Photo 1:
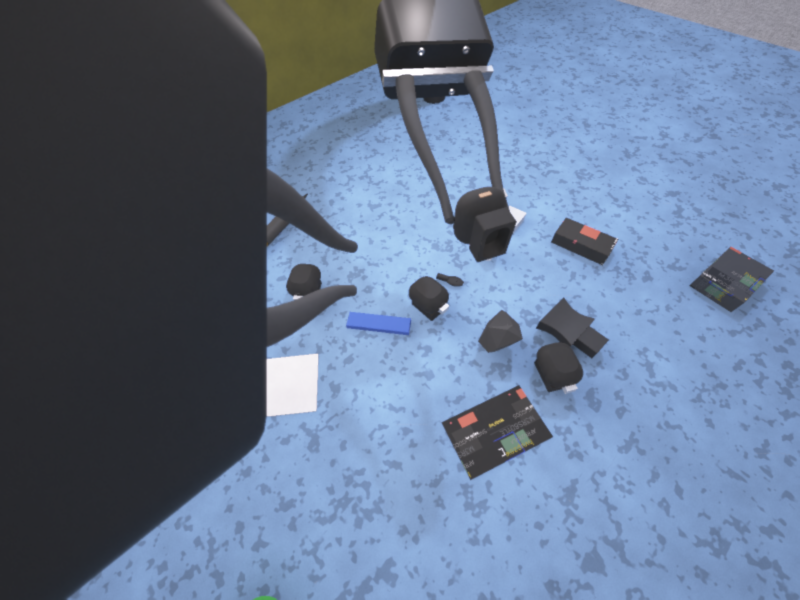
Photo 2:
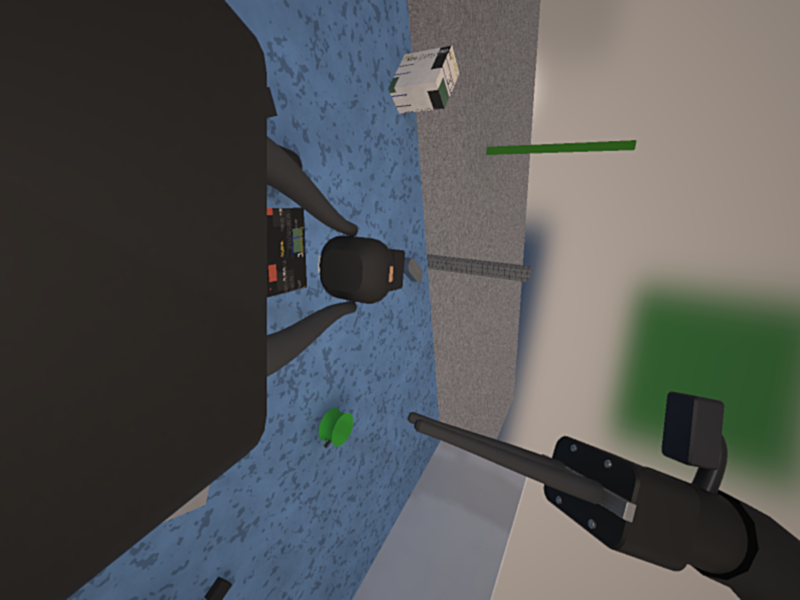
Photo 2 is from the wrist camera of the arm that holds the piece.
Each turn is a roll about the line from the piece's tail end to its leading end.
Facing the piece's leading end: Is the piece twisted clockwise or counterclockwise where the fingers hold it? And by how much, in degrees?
Counterclockwise, 6.4°
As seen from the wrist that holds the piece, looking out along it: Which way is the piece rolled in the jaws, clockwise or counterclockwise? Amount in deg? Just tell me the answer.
Clockwise, 6.4°
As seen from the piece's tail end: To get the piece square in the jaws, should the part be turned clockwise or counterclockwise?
Counterclockwise
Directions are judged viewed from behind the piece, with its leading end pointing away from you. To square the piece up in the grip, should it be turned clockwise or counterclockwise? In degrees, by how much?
Counterclockwise, 6.4°
